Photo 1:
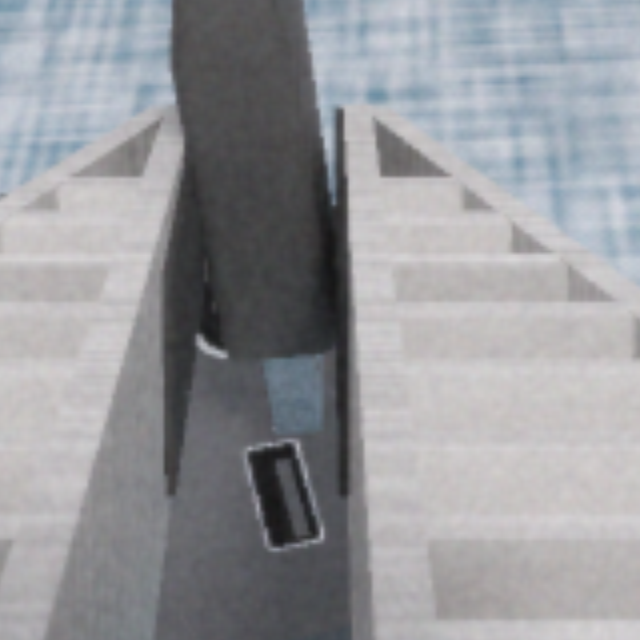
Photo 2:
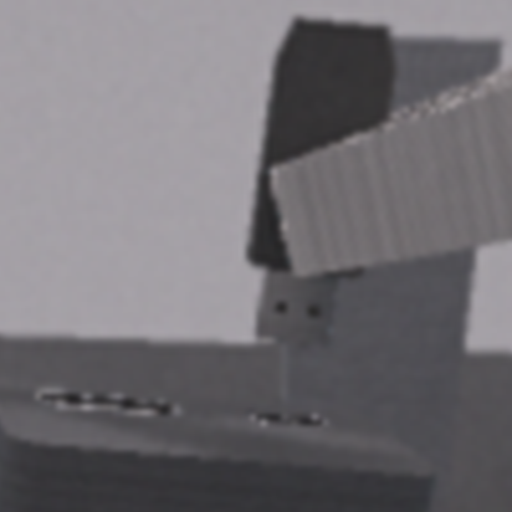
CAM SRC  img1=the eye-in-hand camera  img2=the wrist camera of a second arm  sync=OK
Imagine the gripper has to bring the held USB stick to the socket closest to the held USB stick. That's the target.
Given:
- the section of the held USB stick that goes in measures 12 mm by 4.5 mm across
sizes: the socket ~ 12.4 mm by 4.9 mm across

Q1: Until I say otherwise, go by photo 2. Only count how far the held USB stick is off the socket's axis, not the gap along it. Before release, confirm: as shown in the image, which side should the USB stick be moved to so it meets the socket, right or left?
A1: Right
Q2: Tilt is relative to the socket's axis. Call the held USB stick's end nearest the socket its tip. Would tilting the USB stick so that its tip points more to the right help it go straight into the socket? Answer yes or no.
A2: no
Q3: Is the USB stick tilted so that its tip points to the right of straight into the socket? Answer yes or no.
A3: yes
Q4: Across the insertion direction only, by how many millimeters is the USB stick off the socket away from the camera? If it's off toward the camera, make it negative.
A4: +2.1 mm
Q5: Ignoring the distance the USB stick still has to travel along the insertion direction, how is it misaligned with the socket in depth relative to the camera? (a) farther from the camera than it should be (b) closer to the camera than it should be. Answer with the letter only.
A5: a
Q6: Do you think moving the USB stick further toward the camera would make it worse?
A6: No
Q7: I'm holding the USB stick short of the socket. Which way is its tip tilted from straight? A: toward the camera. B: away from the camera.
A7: B
